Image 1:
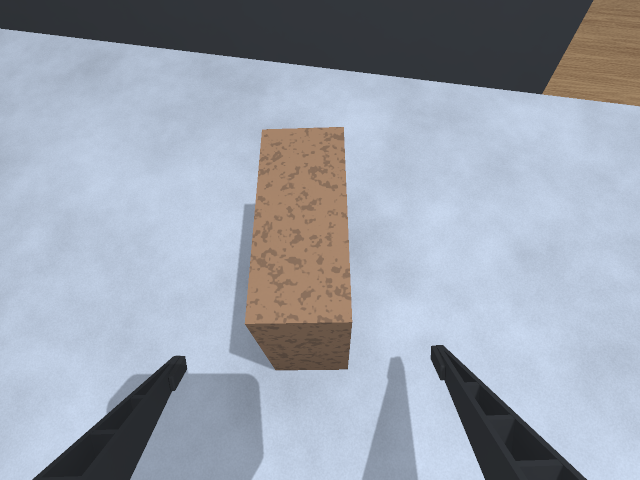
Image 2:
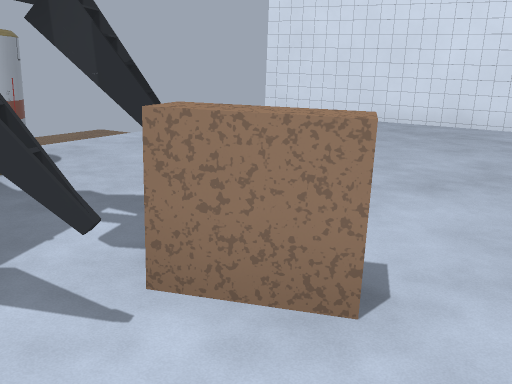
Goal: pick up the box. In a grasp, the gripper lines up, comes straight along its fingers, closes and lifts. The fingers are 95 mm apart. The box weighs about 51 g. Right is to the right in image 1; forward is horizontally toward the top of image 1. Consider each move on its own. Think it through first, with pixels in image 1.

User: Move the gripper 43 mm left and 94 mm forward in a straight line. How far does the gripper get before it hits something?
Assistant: Path of the gripper's tip: [307, 357] to [224, 169]
Height above the table: 37 mm to 37 mm
After 75 mm, a finger hits the box at [343, 201].
Answer: About 75 mm

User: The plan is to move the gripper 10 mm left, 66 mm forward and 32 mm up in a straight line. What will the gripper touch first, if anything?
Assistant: Path of the gripper's tip: [307, 357] to [278, 170]
Height above the table: 37 mm to 69 mm
Nothing is in the way.
Answer: Nothing

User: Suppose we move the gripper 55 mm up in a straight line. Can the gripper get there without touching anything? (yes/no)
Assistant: Path of the gripper's tip: [307, 357] to [294, 309]
Height above the table: 37 mm to 92 mm
Nothing is in the way.
Answer: yes
